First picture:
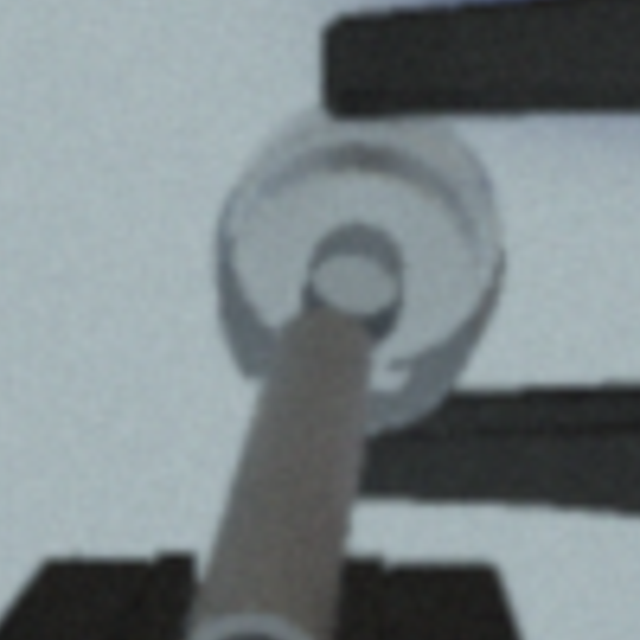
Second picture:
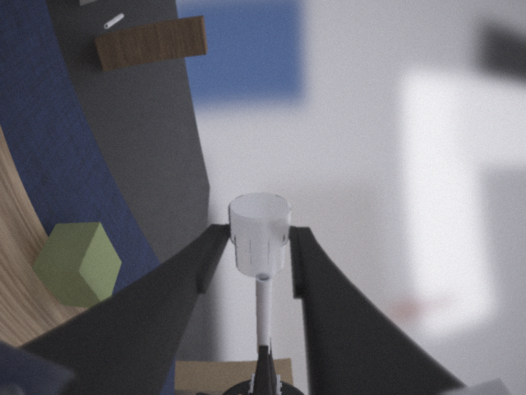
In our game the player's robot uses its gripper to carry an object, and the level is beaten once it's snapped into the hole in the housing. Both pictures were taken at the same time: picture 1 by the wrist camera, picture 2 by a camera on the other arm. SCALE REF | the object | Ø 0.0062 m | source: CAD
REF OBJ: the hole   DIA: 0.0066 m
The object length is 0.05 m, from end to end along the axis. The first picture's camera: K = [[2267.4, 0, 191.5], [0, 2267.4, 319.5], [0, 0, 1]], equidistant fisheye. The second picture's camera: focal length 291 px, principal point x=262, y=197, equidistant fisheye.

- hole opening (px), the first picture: x=350, y=304
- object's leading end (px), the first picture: x=323, y=355
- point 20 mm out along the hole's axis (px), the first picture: x=334, y=389
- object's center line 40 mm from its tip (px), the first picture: x=272, y=587
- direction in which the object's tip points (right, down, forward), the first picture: [0.11, -0.24, 0.96]
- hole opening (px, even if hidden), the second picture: x=259, y=263
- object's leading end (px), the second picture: x=263, y=277
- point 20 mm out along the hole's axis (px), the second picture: x=260, y=301
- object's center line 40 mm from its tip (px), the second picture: x=263, y=339
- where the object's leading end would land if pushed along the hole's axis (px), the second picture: x=263, y=261
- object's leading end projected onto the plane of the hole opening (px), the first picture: x=330, y=324
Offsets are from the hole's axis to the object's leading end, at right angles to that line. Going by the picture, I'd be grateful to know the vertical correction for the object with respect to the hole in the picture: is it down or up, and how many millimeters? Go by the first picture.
Up, 1.4 mm
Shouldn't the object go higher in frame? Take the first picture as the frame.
Yes
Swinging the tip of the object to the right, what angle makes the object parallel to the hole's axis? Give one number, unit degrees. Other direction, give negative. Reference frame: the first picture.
0
